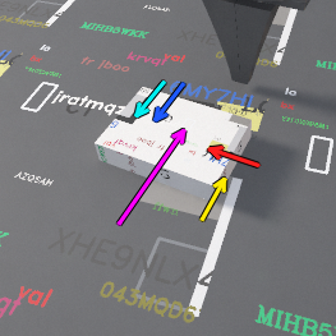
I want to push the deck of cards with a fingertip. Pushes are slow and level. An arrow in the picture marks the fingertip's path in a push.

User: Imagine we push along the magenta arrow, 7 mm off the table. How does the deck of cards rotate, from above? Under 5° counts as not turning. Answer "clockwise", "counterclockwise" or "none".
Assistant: none

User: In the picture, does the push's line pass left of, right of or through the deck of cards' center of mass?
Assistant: Through it

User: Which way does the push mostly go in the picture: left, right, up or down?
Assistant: up

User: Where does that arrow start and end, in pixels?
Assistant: From (119, 223) to (183, 131)
